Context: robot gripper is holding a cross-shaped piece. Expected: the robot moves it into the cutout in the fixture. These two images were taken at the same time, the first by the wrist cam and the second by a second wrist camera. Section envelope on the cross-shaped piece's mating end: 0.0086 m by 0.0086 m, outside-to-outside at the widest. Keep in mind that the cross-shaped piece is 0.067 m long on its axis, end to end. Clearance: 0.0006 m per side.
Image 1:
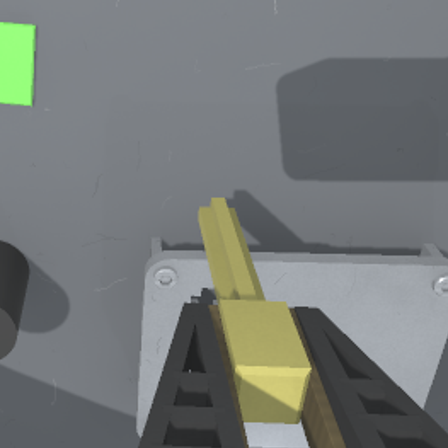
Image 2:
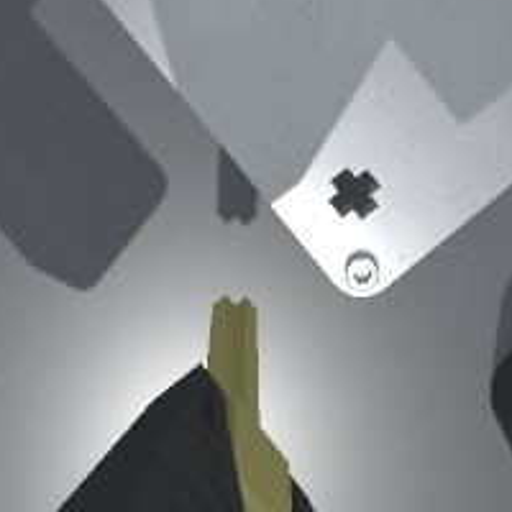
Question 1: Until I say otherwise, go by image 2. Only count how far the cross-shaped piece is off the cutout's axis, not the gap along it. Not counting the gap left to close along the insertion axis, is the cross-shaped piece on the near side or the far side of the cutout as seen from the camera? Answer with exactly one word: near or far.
far
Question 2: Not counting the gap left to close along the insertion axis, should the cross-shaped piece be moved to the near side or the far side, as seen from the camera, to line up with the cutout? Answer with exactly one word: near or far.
near
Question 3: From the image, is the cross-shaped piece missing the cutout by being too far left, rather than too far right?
Yes
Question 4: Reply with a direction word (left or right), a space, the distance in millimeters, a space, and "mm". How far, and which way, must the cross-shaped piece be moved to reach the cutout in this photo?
right 27 mm
